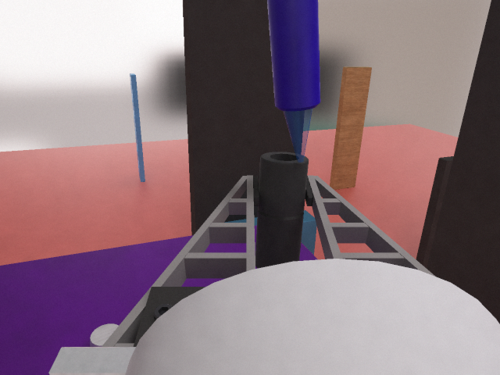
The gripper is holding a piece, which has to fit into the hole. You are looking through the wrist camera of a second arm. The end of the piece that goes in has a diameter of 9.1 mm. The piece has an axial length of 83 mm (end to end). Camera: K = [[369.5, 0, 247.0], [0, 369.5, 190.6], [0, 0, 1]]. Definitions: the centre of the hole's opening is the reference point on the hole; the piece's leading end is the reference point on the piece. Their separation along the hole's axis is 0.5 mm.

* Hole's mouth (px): (284, 157)
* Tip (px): (300, 161)
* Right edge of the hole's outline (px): (299, 158)
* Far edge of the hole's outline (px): (285, 153)
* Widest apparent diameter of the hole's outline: 29 px
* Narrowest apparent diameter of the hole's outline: 7 px
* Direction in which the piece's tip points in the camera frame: [0.10, 0.91, 0.41]
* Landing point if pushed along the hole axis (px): (300, 163)
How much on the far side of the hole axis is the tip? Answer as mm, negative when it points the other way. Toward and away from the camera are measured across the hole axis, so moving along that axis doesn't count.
-6.5
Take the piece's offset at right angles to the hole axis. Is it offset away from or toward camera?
Toward
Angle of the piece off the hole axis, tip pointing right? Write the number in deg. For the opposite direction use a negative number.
7
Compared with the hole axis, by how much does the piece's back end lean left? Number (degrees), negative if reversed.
7
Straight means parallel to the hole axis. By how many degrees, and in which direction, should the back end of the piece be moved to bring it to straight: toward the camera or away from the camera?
6°, away from the camera
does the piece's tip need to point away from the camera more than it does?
no
